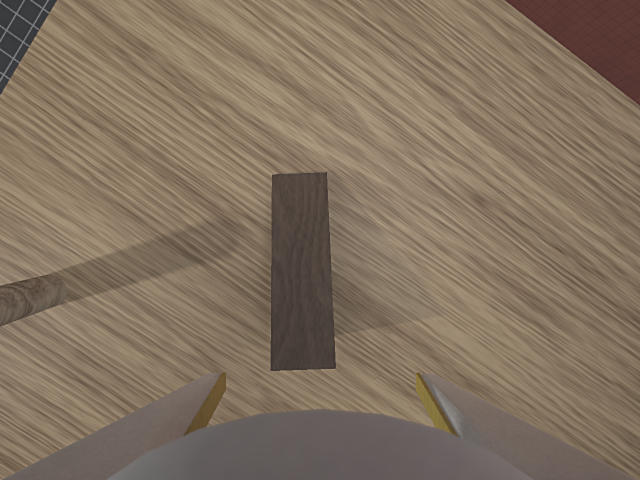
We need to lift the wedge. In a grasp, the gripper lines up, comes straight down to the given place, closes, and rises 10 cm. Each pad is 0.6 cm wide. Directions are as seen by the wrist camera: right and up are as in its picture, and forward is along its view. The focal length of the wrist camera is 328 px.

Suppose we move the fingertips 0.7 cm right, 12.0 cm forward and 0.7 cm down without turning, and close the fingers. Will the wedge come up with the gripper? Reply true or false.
false
